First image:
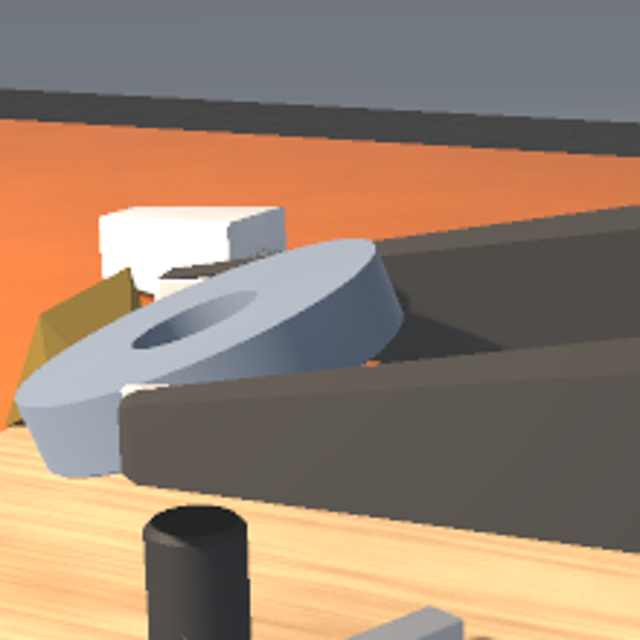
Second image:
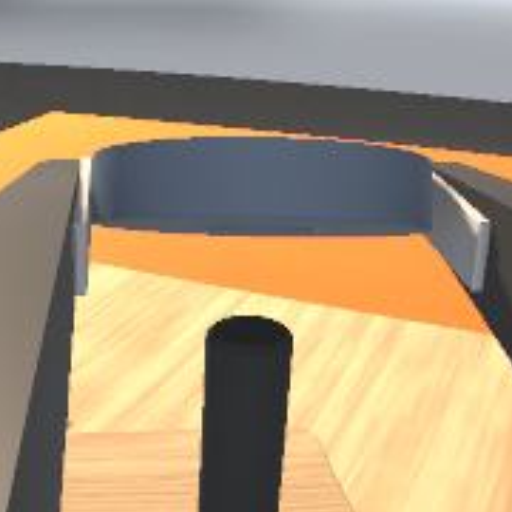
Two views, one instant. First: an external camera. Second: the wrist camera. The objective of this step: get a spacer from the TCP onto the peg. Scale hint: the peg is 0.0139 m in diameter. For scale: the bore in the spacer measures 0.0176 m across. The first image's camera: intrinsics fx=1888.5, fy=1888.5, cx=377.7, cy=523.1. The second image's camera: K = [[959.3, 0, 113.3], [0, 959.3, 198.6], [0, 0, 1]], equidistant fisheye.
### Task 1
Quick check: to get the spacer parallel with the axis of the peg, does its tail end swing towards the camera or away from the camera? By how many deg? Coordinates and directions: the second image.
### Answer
21° towards
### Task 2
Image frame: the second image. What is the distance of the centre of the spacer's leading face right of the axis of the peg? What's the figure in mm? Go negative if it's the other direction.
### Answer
0.8
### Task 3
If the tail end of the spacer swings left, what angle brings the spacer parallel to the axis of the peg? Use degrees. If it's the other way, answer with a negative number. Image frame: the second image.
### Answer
-1
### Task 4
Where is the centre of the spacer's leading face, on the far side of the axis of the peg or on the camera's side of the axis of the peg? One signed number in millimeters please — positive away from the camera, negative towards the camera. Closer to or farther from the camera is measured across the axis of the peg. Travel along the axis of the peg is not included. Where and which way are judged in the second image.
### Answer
-4.6
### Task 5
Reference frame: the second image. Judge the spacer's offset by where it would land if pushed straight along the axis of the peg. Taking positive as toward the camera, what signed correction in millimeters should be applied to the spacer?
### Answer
-4.6 mm
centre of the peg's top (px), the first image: (194, 520)
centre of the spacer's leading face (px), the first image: (224, 388)
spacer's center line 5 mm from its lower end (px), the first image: (209, 353)
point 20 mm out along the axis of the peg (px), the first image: (187, 375)
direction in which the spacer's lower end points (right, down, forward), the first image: [0.37, 0.87, 0.32]
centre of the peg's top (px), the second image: (250, 329)
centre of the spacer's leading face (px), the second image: (260, 229)
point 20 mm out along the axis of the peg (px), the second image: (256, 207)
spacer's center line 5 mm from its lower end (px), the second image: (261, 194)
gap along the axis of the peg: 18.2 mm
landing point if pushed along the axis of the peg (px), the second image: (254, 342)
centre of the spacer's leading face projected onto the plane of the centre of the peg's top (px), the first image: (230, 519)
